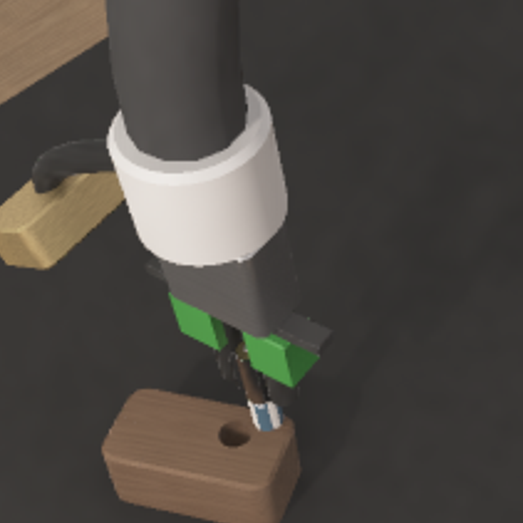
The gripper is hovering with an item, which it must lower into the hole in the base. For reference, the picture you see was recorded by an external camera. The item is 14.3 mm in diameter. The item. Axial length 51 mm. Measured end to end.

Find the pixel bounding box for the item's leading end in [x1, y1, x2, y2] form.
[254, 408, 283, 431]
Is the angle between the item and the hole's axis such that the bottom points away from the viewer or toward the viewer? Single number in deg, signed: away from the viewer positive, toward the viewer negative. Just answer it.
-3
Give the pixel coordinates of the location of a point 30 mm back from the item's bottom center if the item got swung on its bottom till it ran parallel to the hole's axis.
x=261, y=380
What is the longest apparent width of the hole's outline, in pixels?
34 px
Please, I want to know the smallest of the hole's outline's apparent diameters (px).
26 px
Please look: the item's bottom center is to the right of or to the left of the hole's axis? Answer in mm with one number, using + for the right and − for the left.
17.1
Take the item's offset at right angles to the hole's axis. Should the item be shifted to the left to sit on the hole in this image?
Yes
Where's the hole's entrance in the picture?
x=235, y=433
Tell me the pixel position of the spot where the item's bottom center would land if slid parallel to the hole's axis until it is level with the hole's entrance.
x=269, y=424
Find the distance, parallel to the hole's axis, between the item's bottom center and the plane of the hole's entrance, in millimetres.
3.3 mm
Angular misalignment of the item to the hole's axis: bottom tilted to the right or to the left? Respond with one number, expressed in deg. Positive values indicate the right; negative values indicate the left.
3
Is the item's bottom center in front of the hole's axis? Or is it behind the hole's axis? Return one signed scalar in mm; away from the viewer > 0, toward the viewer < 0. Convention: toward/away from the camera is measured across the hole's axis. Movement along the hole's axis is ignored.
1.2
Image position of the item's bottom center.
x=269, y=420
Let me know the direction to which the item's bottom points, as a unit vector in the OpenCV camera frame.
[0.08, 0.70, 0.71]
